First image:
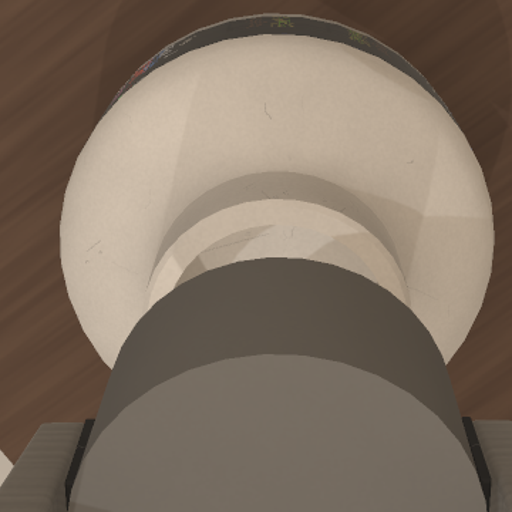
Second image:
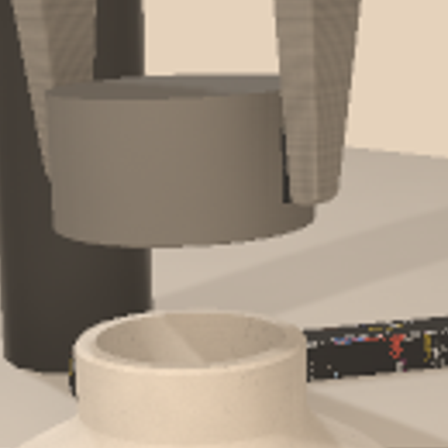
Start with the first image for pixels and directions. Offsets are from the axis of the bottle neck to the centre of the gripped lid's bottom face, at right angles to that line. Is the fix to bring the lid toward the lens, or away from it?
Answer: Toward the lens, 1.4 mm.

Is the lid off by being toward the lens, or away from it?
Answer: Away from the lens, 1.4 mm.
